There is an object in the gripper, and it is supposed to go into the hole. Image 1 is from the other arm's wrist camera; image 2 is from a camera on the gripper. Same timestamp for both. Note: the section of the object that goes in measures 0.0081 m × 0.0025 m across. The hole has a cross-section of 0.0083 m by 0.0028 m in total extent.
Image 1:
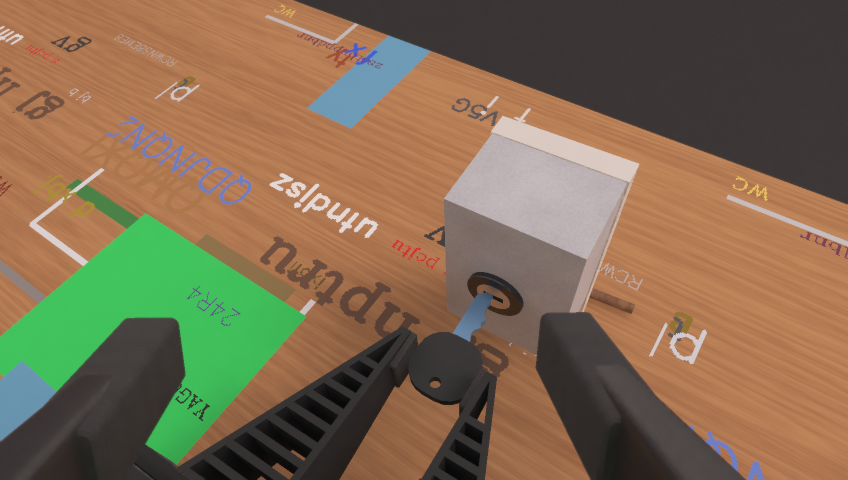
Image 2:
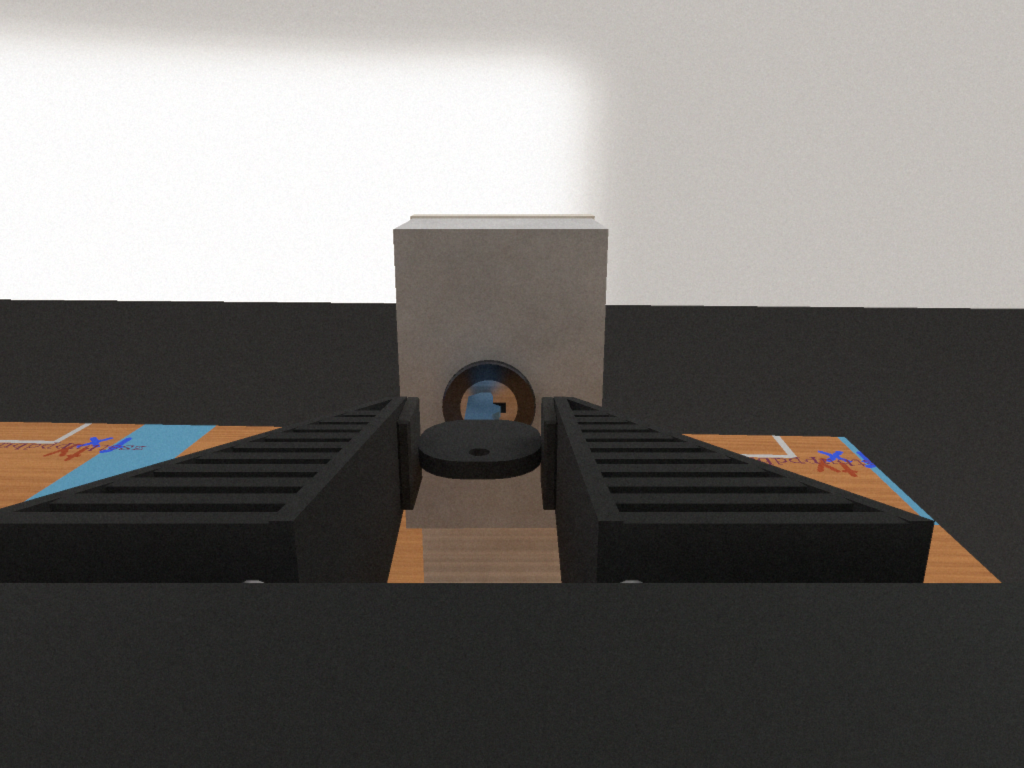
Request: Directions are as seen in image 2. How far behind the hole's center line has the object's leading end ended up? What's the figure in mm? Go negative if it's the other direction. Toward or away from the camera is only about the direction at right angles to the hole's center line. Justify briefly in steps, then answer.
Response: Image 2: tip at (485, 397), hole at (488, 407)
Image 1: tip at (490, 295), hole at (493, 296)
Let g be the gap along the axis, d the offset away from image 2's camera, and s the offset to the right in image 2
s ≈ -1.0 mm
In image 2 it looks -2.4 mm out along the axis: 0.32 g + 0.95 d + 0.01 s = -2.4
In image 1 it looks 0.0 mm out along the axis: 0.88 g + 0.47 d - 0.05 s = 0.0
Solving: g = 1.6 mm, d = -3.0 mm
So: -3.0
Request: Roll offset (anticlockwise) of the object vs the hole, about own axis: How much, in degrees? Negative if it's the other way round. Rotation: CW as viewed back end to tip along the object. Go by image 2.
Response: 0
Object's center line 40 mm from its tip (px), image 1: (436, 382)
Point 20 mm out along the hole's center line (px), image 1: (467, 338)
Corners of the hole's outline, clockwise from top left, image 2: (471, 402), (505, 402), (505, 413), (472, 413)
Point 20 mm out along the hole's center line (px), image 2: (486, 436)
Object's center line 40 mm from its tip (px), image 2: (479, 459)
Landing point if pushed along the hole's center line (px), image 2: (486, 395)
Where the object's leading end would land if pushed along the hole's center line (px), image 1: (491, 291)
